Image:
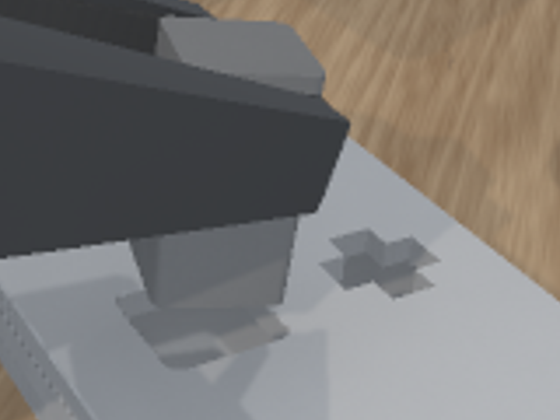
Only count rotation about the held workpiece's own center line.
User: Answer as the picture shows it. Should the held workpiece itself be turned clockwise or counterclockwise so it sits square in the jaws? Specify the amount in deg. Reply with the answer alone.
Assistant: Counterclockwise, 15°
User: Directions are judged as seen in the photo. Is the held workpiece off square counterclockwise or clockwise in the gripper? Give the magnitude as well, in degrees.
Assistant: Clockwise, 15°
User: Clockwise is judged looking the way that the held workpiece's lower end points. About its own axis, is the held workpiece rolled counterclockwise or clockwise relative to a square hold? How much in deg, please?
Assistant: Clockwise, 15°
